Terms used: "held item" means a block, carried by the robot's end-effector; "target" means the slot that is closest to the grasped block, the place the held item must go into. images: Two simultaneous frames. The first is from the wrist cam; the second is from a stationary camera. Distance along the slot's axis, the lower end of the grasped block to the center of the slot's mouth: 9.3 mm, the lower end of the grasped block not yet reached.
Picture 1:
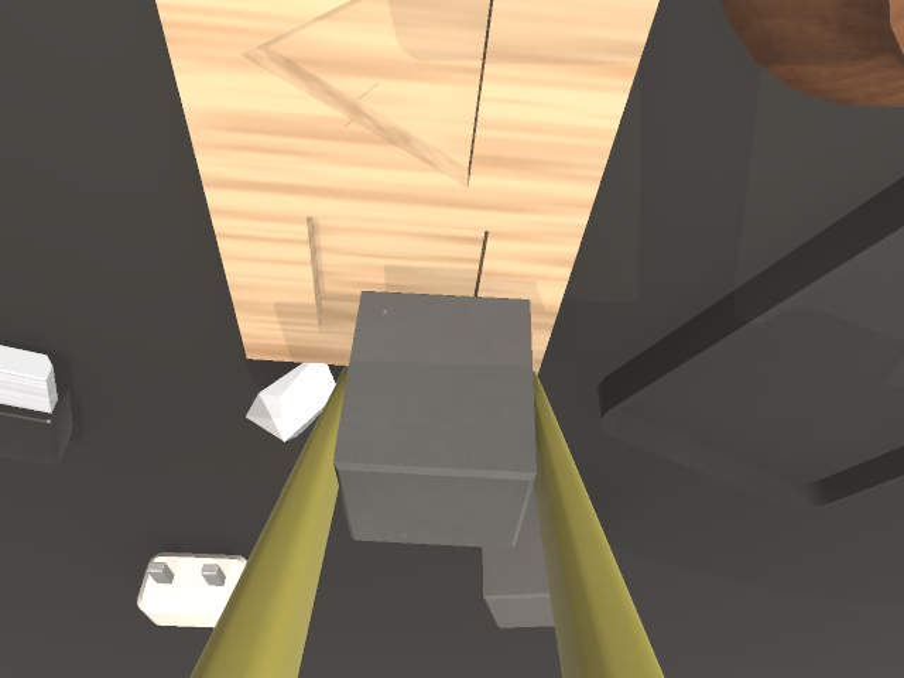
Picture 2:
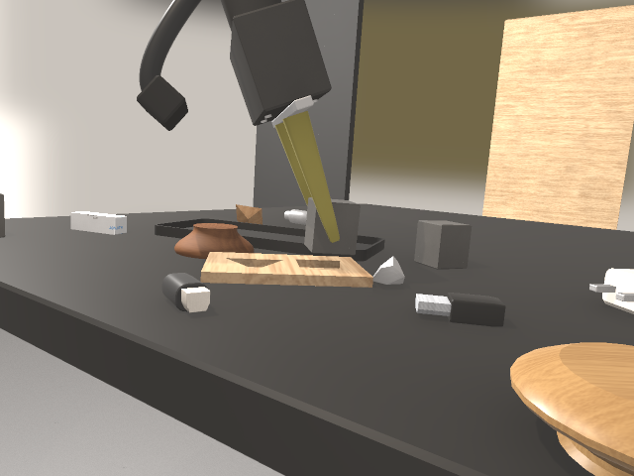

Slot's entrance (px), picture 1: (396, 286)
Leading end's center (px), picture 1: (444, 342)
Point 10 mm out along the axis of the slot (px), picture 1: (392, 321)
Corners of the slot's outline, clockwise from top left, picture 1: (306, 216), (488, 231), (469, 343), (318, 332)
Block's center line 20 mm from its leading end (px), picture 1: (439, 421)
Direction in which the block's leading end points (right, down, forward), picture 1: [0.04, -0.79, 0.61]
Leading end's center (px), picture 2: (328, 250)
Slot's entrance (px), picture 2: (321, 264)
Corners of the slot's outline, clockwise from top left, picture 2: (295, 259), (340, 260), (349, 270), (300, 268)
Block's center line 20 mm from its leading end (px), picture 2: (331, 225)
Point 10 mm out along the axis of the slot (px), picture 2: (322, 251)
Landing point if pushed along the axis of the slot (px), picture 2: (327, 262)
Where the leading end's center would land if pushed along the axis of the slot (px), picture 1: (445, 311)
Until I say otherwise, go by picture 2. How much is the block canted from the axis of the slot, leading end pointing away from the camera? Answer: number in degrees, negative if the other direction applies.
1
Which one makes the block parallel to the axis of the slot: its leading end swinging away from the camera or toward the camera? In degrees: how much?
1° toward
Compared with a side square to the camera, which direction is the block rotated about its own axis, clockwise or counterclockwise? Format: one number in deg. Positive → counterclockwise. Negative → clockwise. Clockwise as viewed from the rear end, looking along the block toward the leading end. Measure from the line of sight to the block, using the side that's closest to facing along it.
14
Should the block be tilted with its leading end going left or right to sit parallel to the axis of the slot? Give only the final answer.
Right
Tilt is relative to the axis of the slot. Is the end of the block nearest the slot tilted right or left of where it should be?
left
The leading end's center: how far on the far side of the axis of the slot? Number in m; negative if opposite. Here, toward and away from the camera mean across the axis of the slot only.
0.012
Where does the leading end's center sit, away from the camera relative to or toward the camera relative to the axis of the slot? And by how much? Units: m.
0.012 m away
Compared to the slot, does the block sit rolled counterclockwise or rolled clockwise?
Counterclockwise
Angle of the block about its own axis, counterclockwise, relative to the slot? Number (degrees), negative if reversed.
3
